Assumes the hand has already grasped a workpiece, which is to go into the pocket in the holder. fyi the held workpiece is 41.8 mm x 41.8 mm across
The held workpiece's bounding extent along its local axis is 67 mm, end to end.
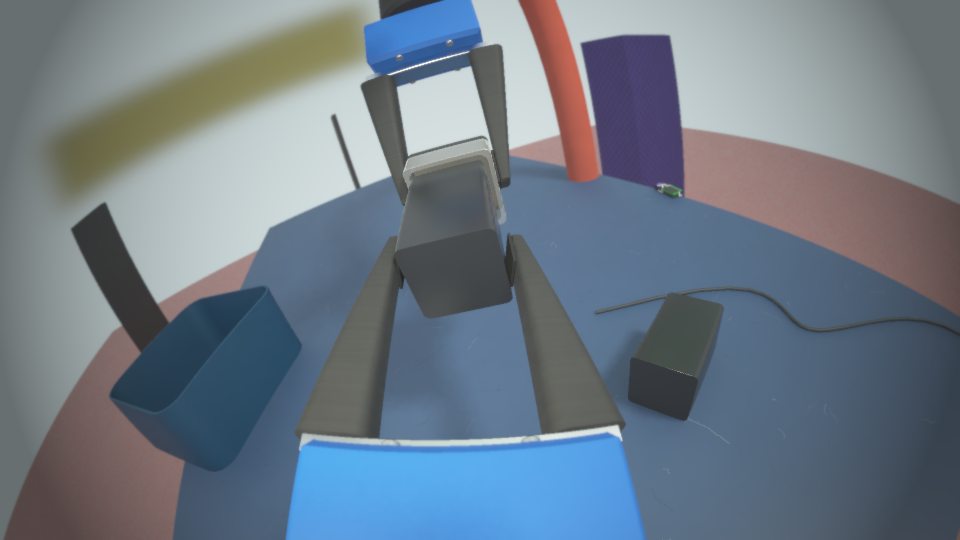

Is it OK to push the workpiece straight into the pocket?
Yes. It's lined up and straight, so slide it straight in.
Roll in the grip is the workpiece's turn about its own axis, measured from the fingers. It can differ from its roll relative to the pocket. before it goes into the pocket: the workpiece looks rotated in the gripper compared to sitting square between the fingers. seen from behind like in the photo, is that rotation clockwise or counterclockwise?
counterclockwise
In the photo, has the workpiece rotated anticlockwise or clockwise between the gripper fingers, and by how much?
It has rotated 15° anticlockwise between the fingers.
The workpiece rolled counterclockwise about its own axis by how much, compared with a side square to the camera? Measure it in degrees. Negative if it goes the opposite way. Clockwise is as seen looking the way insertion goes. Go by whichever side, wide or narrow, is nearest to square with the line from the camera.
+15
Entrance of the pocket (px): (456, 197)
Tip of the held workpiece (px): (455, 200)
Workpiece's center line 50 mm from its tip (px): (456, 253)
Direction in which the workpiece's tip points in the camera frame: [-0.06, -0.64, 0.76]
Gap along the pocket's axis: 1.6 mm
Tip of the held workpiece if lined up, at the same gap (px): (456, 199)
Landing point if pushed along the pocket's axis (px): (455, 199)
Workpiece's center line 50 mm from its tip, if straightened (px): (456, 253)
